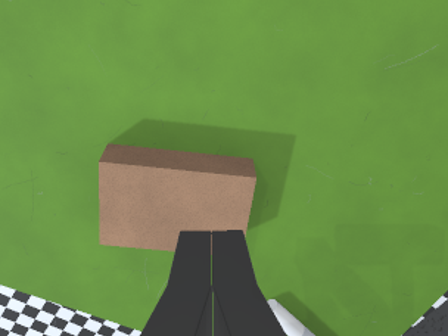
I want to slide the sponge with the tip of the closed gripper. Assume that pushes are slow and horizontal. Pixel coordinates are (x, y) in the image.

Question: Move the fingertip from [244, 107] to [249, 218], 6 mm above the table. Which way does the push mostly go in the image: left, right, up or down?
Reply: down

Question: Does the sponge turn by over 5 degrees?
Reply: Yes.
